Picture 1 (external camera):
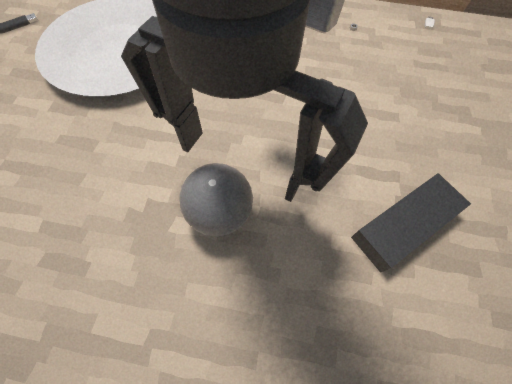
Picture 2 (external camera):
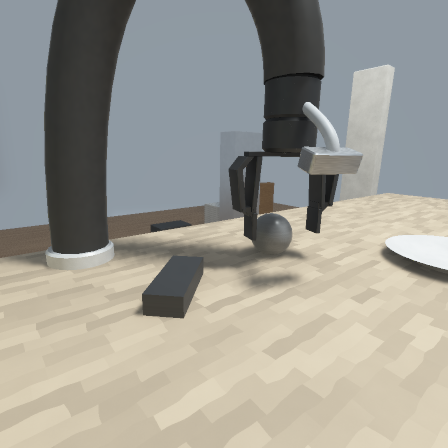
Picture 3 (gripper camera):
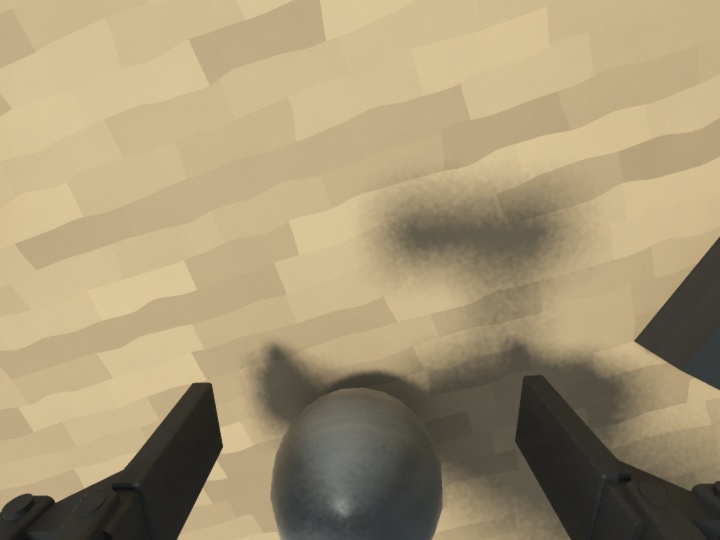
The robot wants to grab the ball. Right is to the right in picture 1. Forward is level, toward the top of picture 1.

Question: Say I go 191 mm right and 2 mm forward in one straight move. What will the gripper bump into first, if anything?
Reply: Nothing
